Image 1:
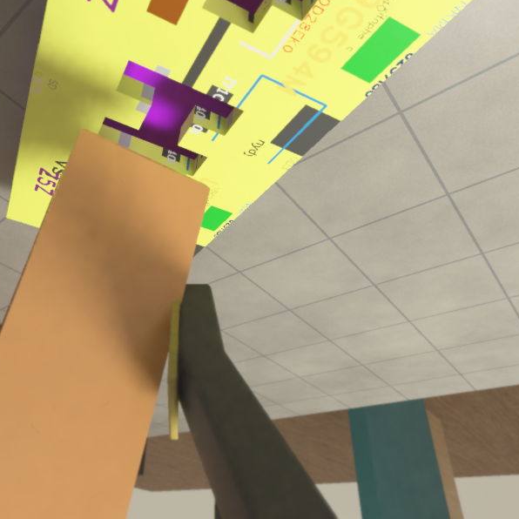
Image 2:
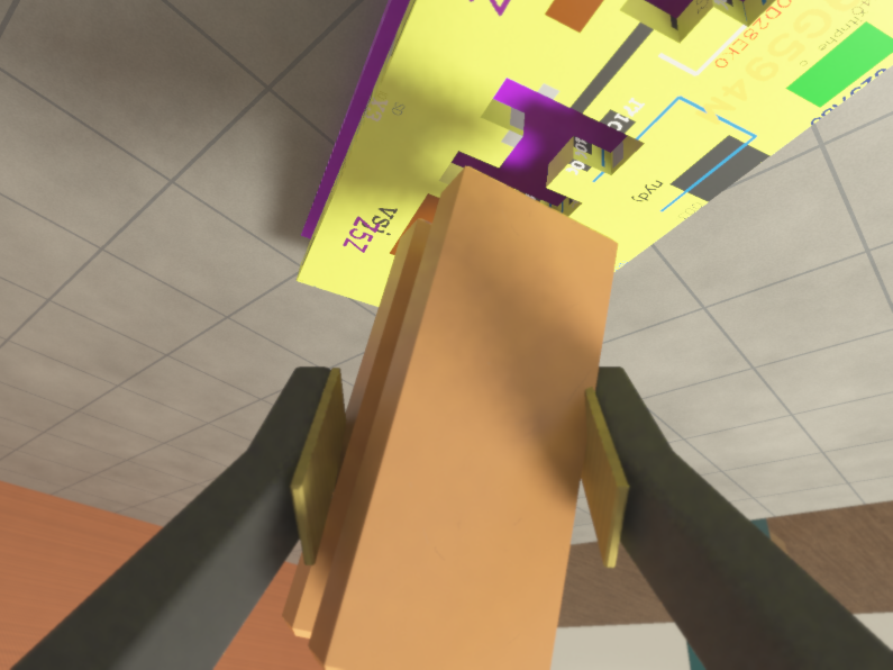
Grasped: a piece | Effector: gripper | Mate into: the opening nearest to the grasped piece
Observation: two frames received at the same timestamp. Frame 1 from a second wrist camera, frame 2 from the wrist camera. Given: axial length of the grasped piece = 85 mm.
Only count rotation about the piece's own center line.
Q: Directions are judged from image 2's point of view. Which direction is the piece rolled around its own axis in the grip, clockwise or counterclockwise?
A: Clockwise
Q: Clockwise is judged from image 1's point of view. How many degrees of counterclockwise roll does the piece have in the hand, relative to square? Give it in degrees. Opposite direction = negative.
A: -26
